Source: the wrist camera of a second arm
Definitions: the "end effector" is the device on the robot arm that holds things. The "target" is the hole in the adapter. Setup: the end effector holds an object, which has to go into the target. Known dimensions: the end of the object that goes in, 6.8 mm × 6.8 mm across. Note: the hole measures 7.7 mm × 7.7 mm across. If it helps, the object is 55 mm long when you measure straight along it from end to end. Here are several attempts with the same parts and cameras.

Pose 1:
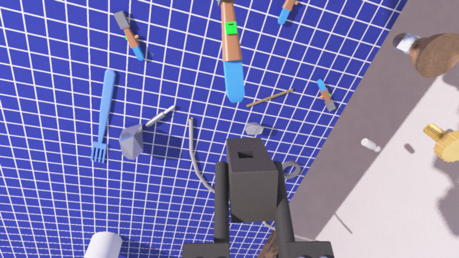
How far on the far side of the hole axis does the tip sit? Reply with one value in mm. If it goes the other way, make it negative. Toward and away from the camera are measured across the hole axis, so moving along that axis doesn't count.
-5
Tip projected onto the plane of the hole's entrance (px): [236, 159]
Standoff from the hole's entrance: 27 mm

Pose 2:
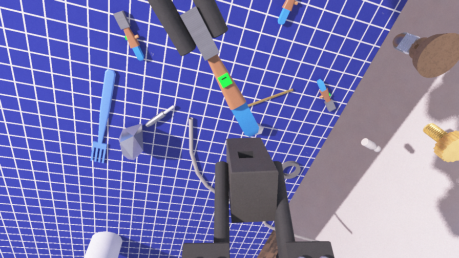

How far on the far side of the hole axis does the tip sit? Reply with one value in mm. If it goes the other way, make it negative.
-4
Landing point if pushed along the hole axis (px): [252, 158]
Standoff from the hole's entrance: 12 mm

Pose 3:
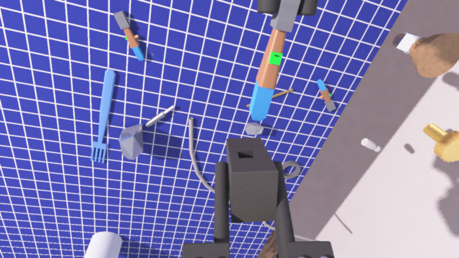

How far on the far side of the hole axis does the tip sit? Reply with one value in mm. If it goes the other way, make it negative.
-1
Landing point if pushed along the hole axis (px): [255, 155]
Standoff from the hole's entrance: 18 mm

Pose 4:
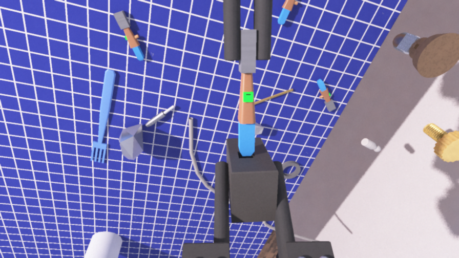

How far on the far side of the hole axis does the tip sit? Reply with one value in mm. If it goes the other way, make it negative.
0
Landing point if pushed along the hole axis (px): [246, 154]
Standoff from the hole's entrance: 0 mm

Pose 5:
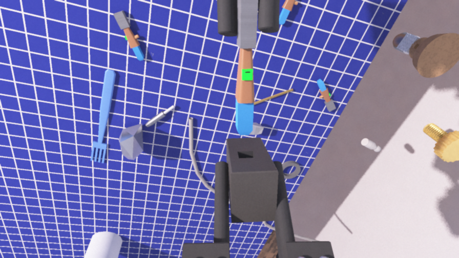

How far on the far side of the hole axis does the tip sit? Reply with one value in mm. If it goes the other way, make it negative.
-1
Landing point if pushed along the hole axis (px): [243, 154]
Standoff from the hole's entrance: 11 mm

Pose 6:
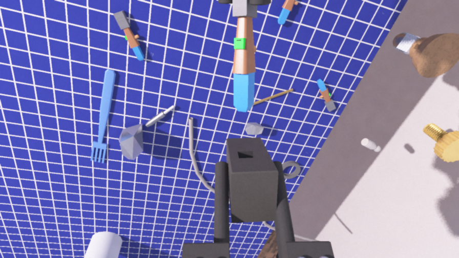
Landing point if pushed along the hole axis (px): [243, 154]
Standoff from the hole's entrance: 21 mm
